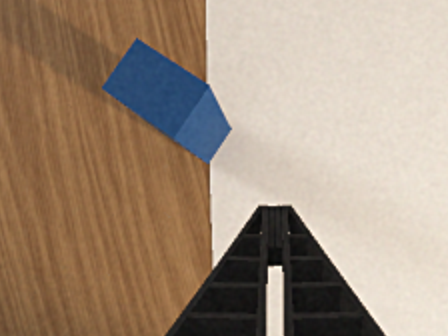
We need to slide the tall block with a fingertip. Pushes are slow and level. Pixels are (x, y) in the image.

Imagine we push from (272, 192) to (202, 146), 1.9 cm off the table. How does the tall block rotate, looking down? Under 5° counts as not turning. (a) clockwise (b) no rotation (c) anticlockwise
a
